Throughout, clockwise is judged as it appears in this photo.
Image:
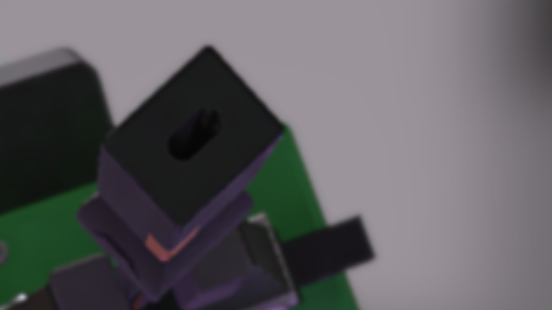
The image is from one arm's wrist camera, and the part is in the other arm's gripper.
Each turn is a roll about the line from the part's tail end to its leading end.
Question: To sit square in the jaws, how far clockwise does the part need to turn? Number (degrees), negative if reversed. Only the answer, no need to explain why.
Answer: 23
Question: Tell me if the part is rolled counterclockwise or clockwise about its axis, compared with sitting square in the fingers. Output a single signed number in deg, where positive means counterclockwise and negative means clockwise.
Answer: 23
